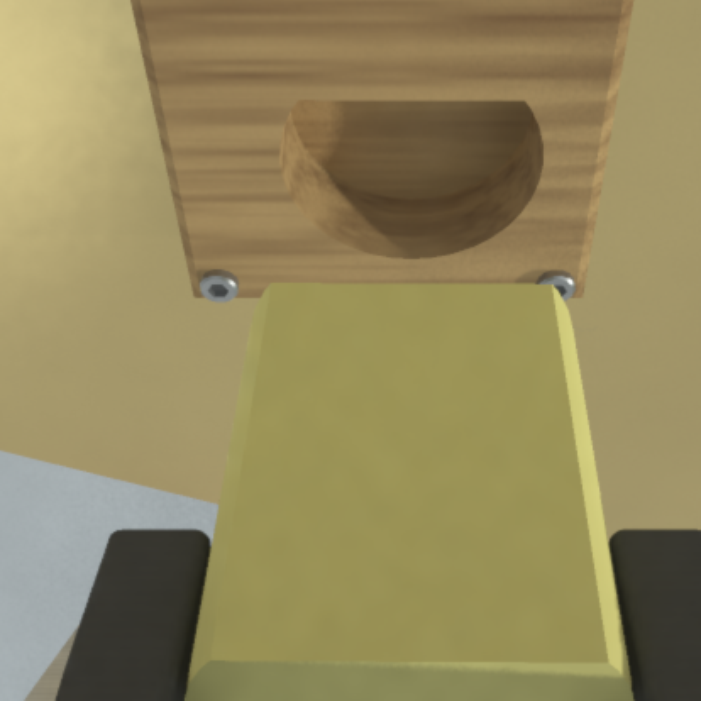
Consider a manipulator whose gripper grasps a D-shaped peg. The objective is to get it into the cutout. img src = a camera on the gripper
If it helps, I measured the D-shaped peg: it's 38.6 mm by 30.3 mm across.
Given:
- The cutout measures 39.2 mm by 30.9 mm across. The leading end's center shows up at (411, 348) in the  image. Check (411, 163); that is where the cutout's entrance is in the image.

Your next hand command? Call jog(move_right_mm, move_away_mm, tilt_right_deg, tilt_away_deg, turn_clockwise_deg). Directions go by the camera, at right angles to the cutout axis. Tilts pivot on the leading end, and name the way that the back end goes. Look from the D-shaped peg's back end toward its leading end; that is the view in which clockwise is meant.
jog(0.0, 0.0, 0, 0, 0)
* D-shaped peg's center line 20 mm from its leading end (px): (410, 495)
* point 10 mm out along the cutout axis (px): (411, 207)
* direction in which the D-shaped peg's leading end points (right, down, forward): [0.01, -0.66, 0.75]
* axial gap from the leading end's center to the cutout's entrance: 35.9 mm
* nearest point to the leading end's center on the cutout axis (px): (411, 348)
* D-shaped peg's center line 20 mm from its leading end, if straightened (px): (411, 494)
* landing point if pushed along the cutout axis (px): (411, 163)
